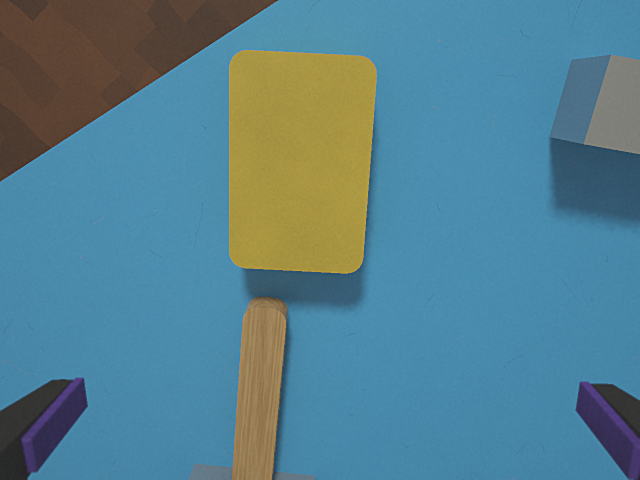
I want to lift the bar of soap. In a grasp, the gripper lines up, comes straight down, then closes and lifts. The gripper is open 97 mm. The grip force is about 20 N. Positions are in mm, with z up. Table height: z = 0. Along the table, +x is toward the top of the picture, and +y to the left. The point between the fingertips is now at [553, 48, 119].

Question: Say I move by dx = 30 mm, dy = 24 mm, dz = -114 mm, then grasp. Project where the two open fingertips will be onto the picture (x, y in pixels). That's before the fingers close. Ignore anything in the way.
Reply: [147, 163] and [394, 163]

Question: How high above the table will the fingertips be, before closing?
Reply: 5 mm

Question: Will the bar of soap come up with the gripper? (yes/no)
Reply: yes
